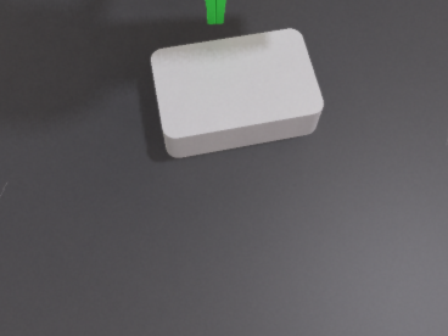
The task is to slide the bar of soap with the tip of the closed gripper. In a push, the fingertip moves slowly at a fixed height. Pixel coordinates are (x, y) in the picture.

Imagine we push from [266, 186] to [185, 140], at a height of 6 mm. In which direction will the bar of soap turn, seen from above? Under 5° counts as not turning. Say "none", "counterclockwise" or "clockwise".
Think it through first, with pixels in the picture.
In the picture, it goes mostly left.
The center of mass is at [235, 92]. Projected to the push's height, it's at [234, 97].
The push's line passes below the center of mass.
Pushing left, below the center of mass, turns it clockwise.
Answer: clockwise
